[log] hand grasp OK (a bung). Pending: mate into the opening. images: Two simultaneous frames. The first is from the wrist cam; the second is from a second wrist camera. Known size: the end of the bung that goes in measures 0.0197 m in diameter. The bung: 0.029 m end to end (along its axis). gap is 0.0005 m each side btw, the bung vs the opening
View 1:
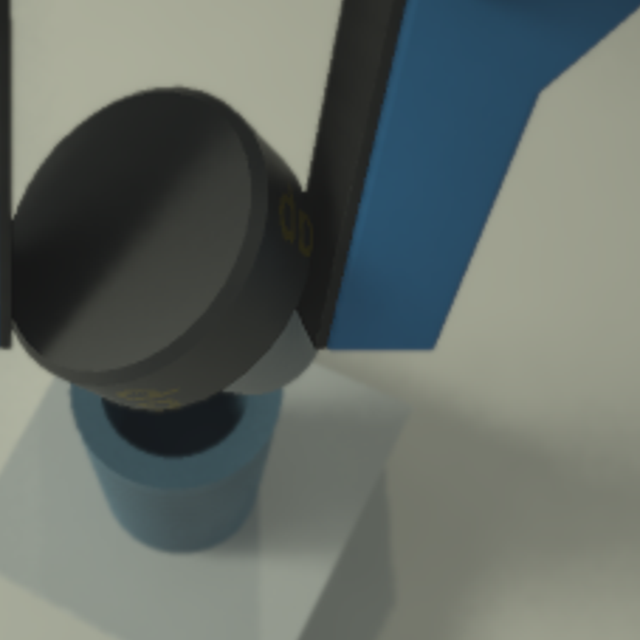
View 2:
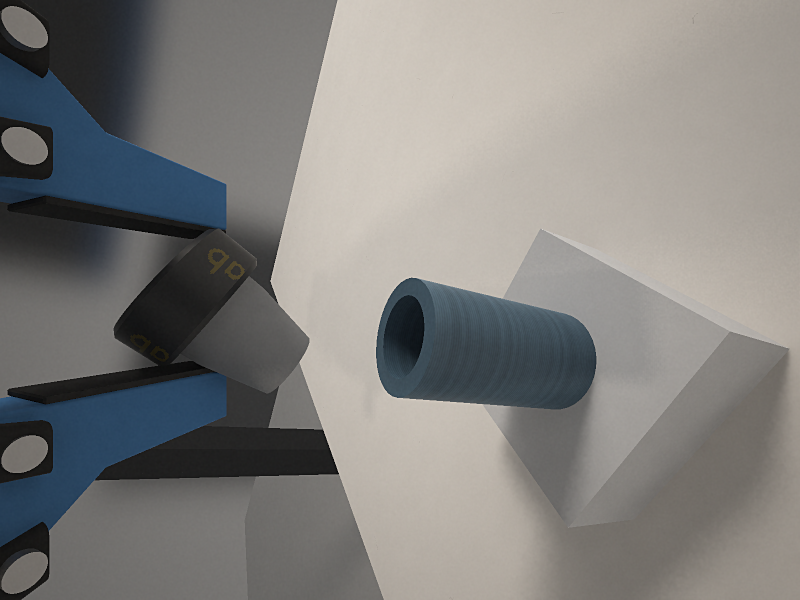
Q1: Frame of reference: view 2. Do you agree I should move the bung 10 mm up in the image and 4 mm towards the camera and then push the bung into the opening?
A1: Not yet. Swing the bung's back end 29 degrees down in the image, pivoting on its leading end. Then make that move, and slide it straight in.

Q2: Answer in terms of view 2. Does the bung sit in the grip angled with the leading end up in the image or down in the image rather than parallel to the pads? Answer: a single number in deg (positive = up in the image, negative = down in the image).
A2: -39
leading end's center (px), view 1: (261, 330)
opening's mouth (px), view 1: (174, 386)
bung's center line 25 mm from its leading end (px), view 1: (142, 249)
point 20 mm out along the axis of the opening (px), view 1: (170, 331)
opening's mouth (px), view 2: (401, 336)
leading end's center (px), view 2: (287, 364)
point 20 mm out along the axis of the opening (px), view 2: (323, 323)
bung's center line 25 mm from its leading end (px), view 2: (186, 292)
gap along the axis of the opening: 26 mm
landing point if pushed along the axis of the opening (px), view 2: (390, 374)
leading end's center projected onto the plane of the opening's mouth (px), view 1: (249, 403)
